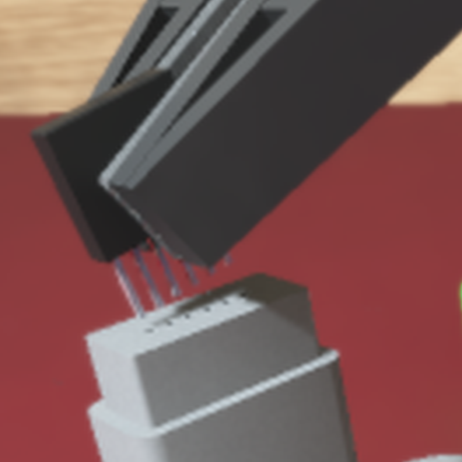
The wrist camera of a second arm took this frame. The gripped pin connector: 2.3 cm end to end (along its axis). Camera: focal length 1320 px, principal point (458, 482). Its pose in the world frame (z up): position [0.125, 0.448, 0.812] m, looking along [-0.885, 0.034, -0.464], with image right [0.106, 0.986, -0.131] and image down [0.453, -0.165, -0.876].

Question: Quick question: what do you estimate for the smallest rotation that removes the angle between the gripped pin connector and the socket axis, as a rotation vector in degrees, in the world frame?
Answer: [-10, -5, 0]
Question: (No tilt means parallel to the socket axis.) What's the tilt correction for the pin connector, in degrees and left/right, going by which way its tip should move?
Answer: 10° left
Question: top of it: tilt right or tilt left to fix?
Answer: right
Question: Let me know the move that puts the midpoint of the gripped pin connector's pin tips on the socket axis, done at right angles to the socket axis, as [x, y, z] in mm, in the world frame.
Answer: [0.7, 0.9, 0.0]
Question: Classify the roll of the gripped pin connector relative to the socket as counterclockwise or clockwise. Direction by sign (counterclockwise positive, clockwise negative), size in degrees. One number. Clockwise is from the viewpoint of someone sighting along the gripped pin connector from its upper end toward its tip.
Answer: +3
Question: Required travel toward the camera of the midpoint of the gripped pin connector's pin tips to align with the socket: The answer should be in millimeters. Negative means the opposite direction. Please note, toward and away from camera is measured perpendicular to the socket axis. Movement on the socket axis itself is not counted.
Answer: +0.8
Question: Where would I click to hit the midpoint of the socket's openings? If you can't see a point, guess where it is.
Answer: (198, 311)
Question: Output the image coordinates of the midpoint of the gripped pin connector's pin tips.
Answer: (186, 289)
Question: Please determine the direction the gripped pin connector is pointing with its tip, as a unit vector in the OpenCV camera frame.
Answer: [0.28, 0.80, 0.54]
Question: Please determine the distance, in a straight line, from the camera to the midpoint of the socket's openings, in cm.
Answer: 15.6 cm
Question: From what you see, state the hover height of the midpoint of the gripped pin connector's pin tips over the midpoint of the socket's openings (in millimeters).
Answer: 2.6 mm
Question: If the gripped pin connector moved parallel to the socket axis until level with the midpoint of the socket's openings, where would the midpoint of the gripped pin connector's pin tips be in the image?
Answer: (191, 311)
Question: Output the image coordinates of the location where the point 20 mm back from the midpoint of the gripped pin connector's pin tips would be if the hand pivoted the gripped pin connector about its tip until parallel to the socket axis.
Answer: (144, 114)
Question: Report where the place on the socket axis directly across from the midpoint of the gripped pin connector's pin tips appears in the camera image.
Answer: (193, 290)
